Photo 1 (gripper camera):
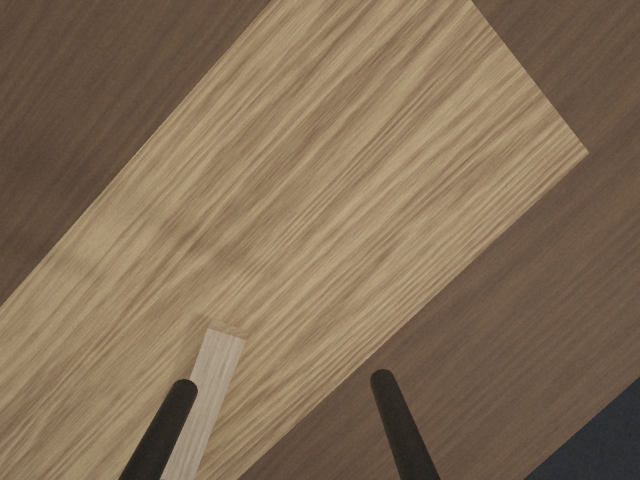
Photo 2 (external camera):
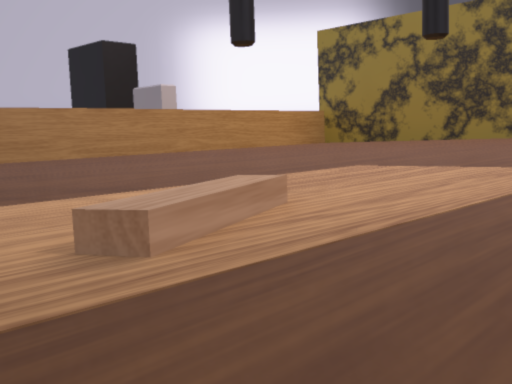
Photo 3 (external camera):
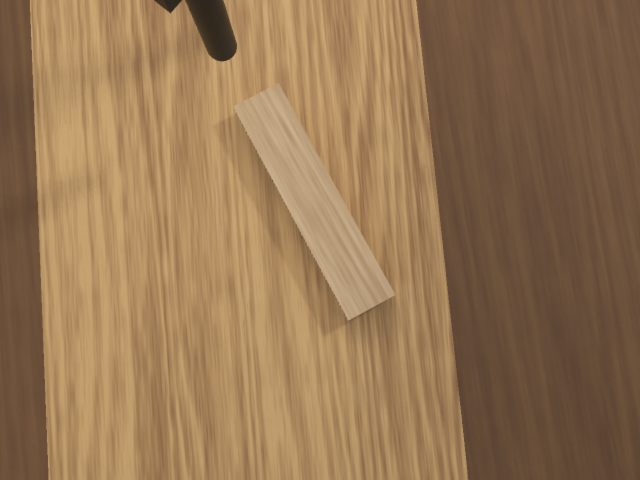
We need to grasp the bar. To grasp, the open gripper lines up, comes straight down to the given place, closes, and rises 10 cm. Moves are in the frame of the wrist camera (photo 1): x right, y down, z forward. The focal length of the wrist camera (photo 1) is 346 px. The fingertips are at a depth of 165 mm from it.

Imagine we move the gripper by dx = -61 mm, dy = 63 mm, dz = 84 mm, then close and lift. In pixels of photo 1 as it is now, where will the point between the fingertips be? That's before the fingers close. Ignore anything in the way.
(212, 423)

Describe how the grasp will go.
It's held firmly, and lifts cleanly.

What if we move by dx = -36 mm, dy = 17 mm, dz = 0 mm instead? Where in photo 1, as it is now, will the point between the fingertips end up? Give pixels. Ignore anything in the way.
(209, 419)

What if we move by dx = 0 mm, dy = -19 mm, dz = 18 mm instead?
(288, 333)
